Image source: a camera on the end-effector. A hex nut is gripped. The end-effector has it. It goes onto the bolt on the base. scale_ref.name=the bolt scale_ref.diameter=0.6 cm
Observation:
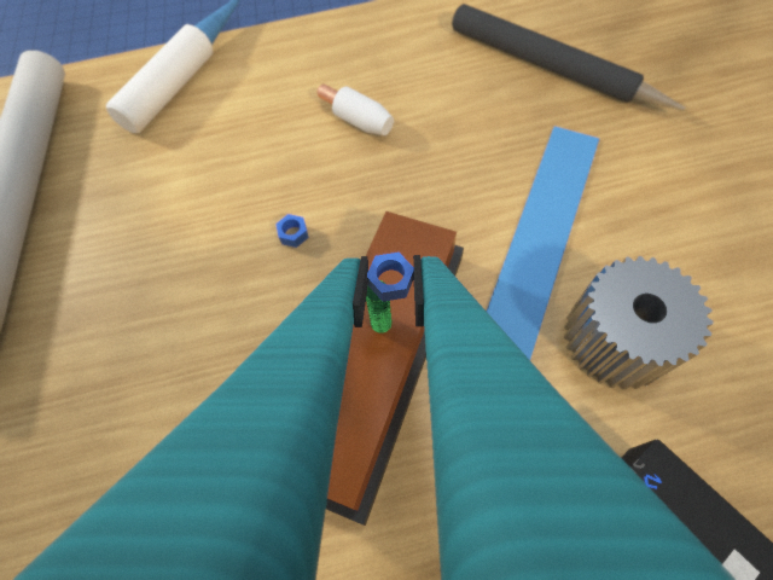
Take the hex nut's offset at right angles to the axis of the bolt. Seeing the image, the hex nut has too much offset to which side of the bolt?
The right
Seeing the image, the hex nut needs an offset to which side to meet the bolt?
The left
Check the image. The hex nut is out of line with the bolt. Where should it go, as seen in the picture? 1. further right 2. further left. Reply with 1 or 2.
2
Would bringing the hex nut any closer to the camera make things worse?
No
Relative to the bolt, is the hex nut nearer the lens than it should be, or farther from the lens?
Farther
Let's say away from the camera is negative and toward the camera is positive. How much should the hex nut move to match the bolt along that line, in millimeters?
+1.2 mm
